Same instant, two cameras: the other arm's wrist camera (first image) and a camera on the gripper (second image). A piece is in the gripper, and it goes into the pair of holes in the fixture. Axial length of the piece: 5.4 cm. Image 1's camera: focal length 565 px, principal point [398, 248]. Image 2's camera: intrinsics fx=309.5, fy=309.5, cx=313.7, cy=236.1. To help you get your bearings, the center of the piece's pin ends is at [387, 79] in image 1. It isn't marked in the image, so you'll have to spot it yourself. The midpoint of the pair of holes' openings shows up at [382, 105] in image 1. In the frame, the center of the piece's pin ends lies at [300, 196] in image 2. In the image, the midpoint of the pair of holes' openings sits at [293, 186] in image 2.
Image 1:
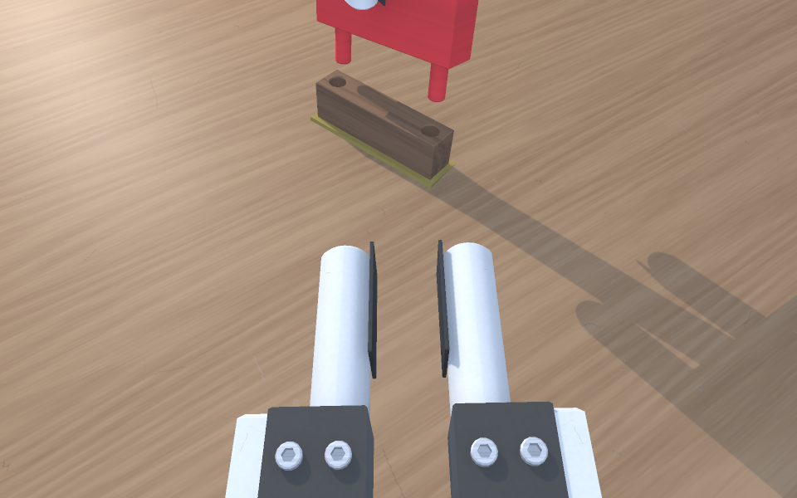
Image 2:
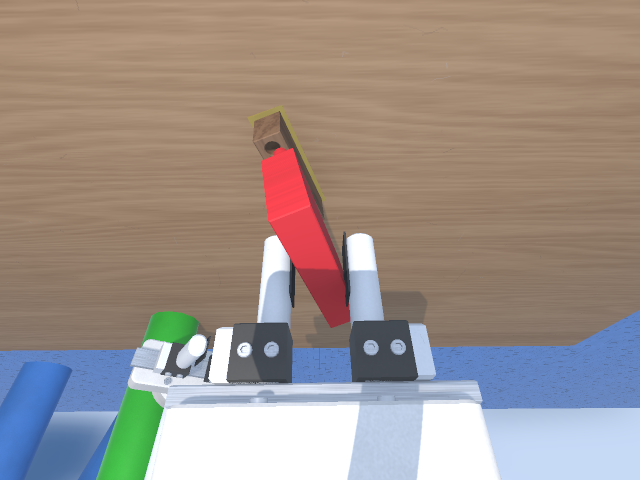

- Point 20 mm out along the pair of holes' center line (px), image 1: [384, 61]
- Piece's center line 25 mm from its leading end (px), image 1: [390, 14]
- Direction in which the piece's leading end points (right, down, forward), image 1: [-0.06, 0.77, 0.64]
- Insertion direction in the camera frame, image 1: [-0.06, 0.63, 0.77]
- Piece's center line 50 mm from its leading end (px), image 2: [320, 271]
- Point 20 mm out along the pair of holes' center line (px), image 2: [295, 214]
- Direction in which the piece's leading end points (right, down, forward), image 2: [-0.18, -0.64, 0.74]
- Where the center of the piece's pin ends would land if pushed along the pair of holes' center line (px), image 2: [298, 183]
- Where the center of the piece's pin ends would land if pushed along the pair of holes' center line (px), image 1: [386, 100]
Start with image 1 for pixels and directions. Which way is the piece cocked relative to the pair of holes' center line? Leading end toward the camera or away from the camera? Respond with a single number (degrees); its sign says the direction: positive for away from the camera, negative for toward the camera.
-11
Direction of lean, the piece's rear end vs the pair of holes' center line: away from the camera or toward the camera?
Away
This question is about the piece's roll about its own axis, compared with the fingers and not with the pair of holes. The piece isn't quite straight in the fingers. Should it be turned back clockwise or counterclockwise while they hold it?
It should be turned back clockwise, 17 degrees.
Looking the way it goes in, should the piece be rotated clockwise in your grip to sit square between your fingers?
Yes
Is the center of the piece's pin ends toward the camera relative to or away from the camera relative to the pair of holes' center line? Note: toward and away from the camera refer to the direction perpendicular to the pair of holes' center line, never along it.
Away
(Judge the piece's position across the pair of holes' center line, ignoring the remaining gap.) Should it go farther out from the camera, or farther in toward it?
Farther in toward the camera, 3.1 mm.
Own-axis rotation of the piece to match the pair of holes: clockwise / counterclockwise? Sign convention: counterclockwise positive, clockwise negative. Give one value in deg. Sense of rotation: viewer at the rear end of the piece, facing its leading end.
2
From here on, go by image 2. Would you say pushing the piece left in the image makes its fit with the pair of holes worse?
No
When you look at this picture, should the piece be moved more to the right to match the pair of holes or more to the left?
left
